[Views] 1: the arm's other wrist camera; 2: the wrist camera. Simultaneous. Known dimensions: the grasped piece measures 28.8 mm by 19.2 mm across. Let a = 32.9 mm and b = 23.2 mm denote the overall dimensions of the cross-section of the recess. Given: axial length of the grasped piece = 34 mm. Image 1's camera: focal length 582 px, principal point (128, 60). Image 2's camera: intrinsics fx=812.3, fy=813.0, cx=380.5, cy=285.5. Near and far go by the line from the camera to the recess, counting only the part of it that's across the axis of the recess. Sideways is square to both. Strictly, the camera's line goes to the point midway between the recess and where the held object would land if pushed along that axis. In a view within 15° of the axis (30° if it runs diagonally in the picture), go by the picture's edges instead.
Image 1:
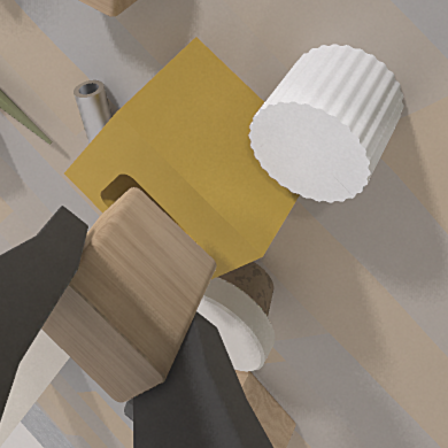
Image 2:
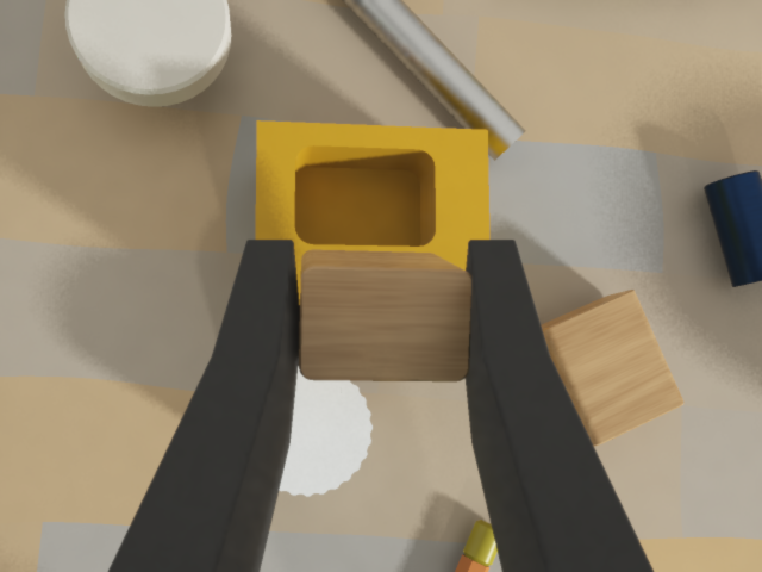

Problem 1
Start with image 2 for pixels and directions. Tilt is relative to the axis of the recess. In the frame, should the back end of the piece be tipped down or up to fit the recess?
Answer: up

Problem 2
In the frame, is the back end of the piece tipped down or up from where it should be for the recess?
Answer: down

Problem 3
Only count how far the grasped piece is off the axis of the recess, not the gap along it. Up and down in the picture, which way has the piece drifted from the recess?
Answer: Down

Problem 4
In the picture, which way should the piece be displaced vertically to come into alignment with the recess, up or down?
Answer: Up

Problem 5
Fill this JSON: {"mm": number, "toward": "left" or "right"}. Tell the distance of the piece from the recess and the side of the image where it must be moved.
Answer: {"mm": 1, "toward": "right"}

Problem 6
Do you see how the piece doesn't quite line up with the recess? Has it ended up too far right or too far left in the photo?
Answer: It's ended up too far left.

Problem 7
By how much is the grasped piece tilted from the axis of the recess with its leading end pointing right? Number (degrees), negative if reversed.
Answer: 2

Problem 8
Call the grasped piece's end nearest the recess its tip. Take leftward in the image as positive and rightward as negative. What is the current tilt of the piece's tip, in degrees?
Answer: -2°

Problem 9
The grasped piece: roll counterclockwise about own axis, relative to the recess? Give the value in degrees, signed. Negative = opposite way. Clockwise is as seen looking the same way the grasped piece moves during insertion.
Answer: -1
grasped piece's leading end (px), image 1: (156, 240)
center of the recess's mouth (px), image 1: (147, 221)
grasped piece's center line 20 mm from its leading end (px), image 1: (121, 297)
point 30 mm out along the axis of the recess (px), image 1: (87, 295)
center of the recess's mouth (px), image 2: (366, 196)
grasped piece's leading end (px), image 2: (370, 297)
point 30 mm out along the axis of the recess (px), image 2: (385, 161)
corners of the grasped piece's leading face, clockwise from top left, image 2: (301, 249), (440, 252), (436, 343), (299, 341)
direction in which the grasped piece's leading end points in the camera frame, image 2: [-0.09, -0.13, 0.99]
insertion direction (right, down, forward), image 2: [-0.14, 0.12, 0.98]
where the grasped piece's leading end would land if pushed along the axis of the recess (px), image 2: (360, 304)
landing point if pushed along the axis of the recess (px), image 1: (190, 197)
